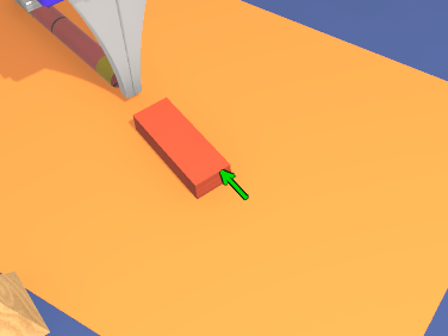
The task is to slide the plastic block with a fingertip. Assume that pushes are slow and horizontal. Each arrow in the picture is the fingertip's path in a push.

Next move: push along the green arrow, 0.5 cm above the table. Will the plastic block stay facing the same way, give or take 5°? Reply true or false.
true
